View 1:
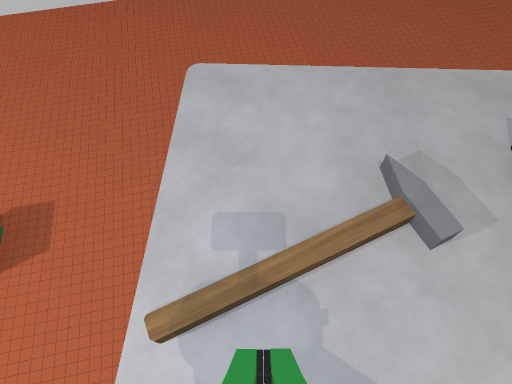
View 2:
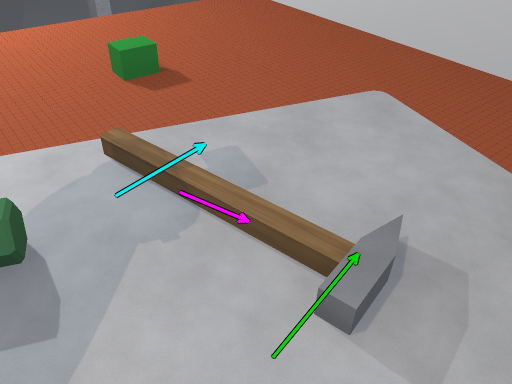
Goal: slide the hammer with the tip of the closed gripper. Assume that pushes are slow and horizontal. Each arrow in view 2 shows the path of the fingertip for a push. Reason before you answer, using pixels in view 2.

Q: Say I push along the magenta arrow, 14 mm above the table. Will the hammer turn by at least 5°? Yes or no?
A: Center of mass: [336, 258]
Path: [180, 192] to [247, 220]
Looking along the push, its line passes 2 mm right of the center of mass.
That leaves almost no lever to turn it.
Answer: No
